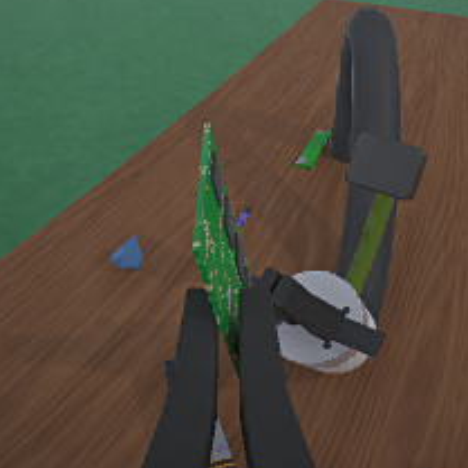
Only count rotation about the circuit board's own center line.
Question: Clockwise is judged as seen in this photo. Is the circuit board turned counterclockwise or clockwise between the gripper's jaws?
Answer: counterclockwise

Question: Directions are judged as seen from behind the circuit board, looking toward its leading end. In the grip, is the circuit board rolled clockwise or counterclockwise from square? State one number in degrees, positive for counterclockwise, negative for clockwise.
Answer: 13

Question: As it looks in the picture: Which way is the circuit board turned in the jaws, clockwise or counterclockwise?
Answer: counterclockwise

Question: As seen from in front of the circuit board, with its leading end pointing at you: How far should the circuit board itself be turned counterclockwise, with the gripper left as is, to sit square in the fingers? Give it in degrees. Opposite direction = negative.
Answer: 13
